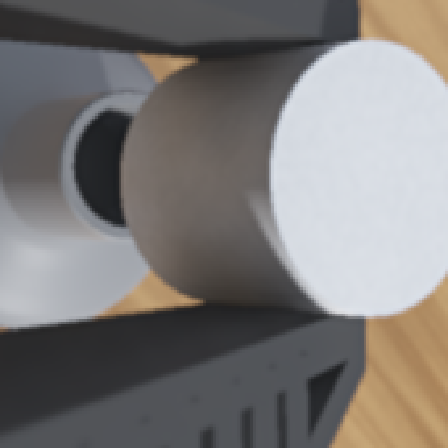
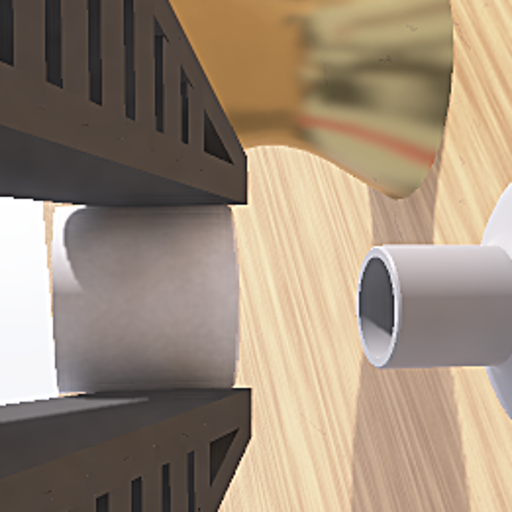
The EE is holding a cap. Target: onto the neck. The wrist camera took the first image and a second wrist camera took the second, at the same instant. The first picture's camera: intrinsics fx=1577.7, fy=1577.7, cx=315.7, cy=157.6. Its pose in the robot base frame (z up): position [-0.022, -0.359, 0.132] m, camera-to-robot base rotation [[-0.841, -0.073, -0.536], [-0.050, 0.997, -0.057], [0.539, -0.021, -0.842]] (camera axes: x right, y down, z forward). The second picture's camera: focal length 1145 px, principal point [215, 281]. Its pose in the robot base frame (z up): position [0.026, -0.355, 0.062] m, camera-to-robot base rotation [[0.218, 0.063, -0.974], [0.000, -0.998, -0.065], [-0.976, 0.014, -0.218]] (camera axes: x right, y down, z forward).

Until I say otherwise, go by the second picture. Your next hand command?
Tilt the cap's back end 8° towards the camera, pivoting on its leading end. Shift the cap 1 mm down in the image. Then slide it straight on.
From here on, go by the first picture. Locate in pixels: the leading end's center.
[220, 181]
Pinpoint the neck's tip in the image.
[130, 165]
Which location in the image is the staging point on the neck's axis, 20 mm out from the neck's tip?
[266, 160]
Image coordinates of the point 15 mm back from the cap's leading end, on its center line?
[370, 177]
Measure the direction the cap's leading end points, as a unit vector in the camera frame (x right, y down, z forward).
[-0.66, 0.02, 0.75]
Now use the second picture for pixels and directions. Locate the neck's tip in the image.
[376, 307]
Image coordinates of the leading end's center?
[231, 296]
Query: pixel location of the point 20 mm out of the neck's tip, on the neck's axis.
[165, 311]
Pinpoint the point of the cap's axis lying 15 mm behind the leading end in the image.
[65, 299]
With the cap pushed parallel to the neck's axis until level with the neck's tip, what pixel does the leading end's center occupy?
[375, 293]
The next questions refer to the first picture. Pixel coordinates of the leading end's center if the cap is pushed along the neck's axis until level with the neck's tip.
[130, 182]
